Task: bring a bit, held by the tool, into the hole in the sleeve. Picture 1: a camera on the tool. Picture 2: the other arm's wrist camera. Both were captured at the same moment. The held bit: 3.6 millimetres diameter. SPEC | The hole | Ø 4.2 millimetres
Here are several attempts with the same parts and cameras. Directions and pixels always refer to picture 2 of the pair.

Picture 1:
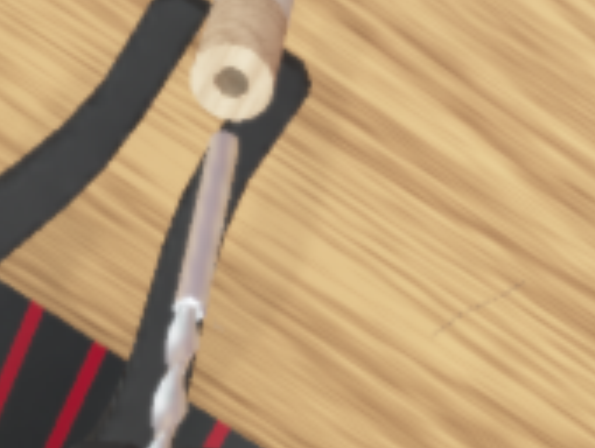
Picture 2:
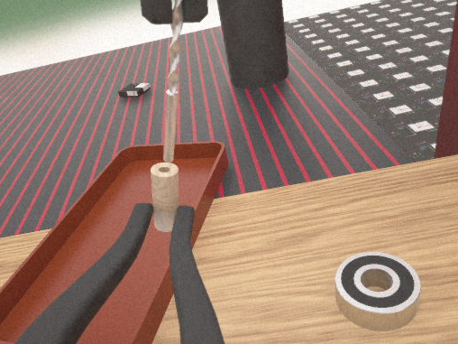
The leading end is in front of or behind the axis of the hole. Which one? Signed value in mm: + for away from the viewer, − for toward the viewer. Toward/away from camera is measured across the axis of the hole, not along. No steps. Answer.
-4.1

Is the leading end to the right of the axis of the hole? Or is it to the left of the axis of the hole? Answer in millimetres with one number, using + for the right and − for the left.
1.5

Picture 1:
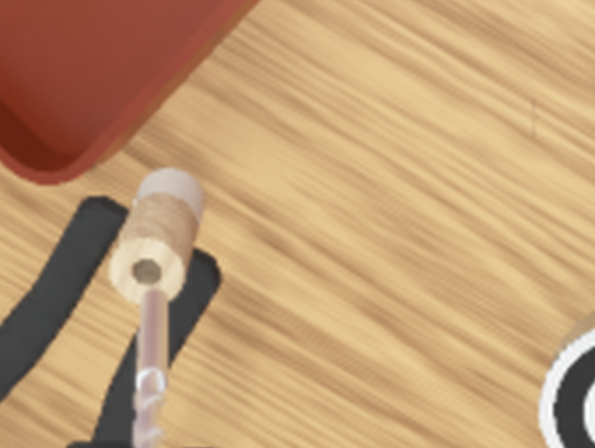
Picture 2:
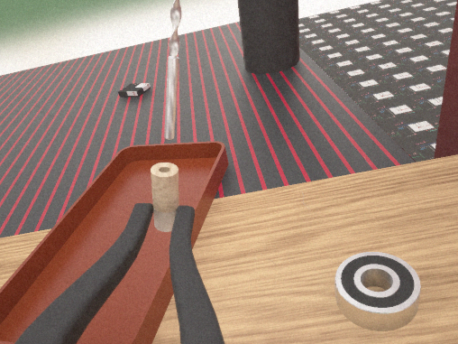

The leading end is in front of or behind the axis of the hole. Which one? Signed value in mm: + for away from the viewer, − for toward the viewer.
2.4

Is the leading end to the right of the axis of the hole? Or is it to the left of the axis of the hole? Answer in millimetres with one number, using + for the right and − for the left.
2.1

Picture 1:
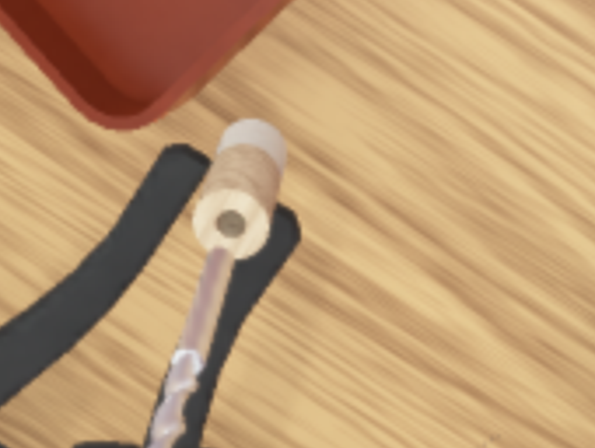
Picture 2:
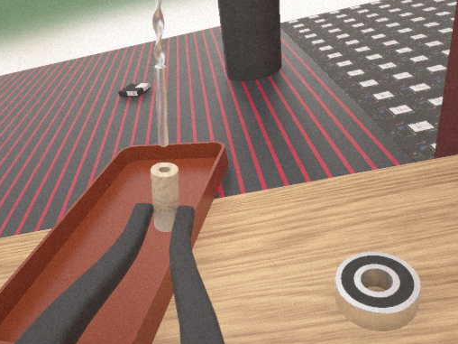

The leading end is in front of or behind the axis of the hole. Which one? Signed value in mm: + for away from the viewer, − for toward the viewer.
0.0

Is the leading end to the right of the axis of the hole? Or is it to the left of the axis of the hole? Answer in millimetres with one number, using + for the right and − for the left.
0.0

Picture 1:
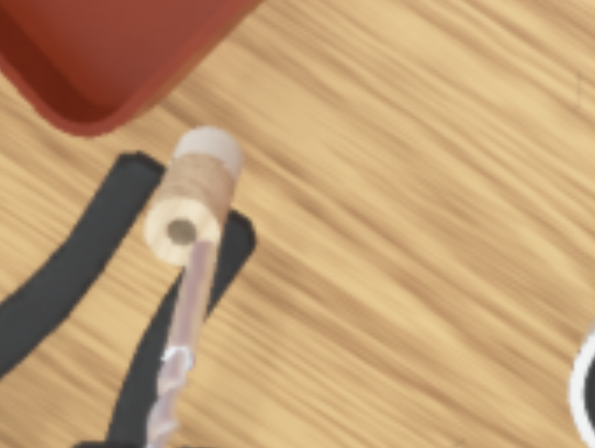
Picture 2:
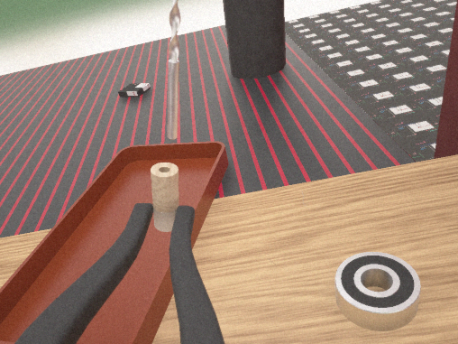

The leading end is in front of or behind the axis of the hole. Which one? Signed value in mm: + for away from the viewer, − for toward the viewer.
4.4

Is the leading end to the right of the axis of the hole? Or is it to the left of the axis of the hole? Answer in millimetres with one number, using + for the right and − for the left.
3.3
